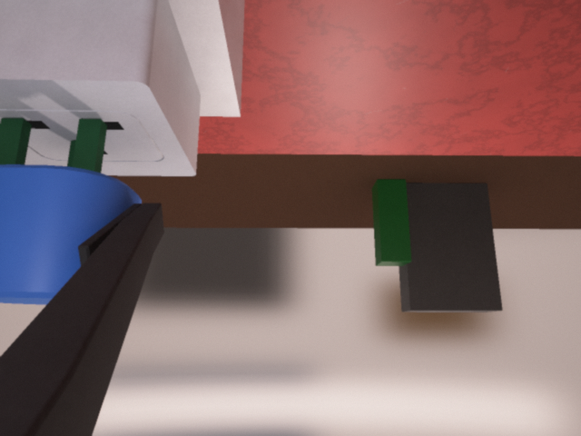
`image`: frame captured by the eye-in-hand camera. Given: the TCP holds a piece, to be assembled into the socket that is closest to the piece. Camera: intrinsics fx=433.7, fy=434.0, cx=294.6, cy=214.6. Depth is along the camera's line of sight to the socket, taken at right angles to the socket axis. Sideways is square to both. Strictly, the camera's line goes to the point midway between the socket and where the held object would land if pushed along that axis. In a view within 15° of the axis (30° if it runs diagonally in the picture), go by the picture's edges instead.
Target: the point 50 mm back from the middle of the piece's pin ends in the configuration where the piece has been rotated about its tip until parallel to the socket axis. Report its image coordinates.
(47, 299)
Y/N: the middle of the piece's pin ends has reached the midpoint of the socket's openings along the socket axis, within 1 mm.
yes
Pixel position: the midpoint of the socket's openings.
(84, 139)
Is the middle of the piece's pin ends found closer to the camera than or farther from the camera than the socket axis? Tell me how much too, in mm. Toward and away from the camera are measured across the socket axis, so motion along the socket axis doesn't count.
closer, 2 mm
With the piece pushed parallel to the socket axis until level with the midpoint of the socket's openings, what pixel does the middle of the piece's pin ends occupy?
(71, 133)
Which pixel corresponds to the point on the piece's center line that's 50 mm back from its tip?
(46, 299)
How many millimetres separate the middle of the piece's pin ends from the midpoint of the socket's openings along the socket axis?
0 mm
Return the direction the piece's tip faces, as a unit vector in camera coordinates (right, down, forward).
[0.01, -0.97, 0.25]
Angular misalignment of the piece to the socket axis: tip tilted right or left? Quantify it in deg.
0 degrees
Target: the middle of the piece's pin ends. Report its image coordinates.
(71, 134)
